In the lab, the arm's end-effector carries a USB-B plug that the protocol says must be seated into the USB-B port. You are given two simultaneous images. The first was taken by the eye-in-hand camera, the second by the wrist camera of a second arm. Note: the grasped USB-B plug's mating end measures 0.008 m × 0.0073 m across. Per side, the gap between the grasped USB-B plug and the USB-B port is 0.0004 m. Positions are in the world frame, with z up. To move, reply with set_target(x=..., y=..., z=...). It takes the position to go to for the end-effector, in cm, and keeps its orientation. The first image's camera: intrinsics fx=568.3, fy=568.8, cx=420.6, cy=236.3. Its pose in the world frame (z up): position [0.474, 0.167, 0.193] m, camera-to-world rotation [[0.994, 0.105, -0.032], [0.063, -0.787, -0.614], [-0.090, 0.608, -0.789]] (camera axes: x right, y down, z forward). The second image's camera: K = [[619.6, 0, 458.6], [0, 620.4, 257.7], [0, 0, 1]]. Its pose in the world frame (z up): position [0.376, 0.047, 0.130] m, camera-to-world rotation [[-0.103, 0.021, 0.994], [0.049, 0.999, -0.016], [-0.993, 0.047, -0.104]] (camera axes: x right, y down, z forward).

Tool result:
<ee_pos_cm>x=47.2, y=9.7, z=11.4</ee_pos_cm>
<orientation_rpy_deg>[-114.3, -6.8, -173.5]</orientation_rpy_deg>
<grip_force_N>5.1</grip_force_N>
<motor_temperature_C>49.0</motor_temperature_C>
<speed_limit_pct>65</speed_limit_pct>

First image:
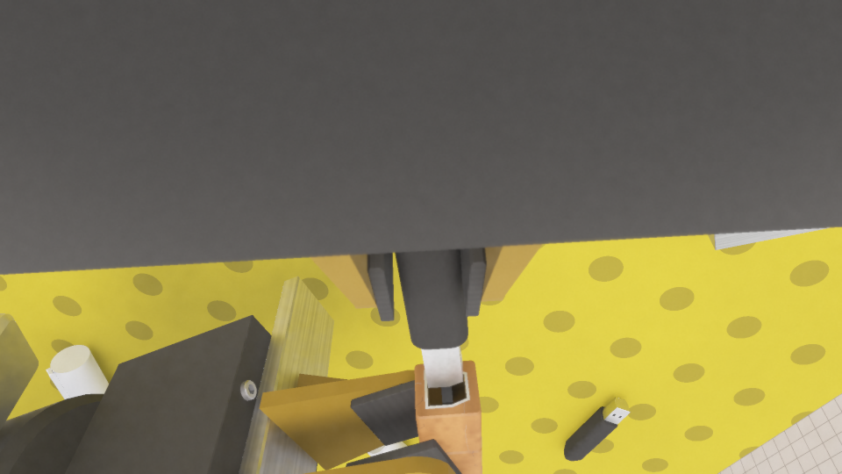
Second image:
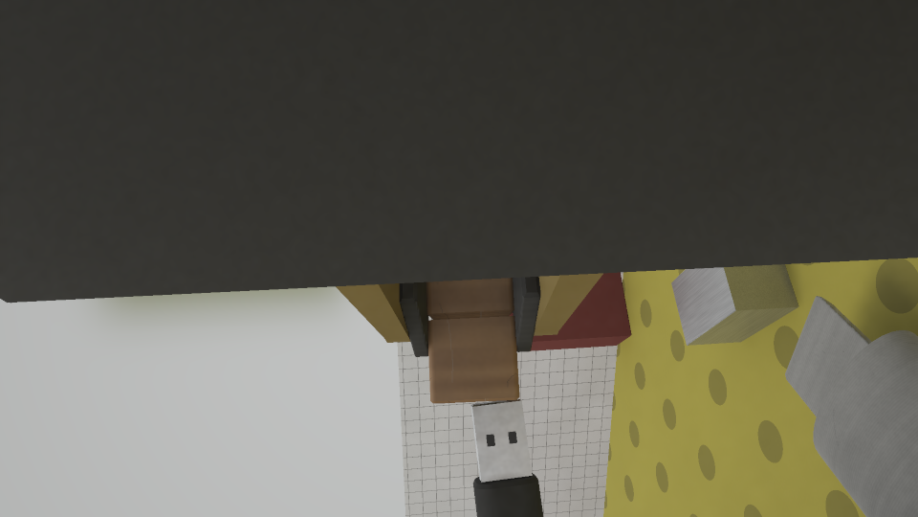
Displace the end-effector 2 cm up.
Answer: set_target(x=47.2, y=9.7, z=13.4)
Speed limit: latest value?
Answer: 65%
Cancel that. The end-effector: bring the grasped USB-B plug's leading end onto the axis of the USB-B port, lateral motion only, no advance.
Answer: set_target(x=47.2, y=9.7, z=11.7)
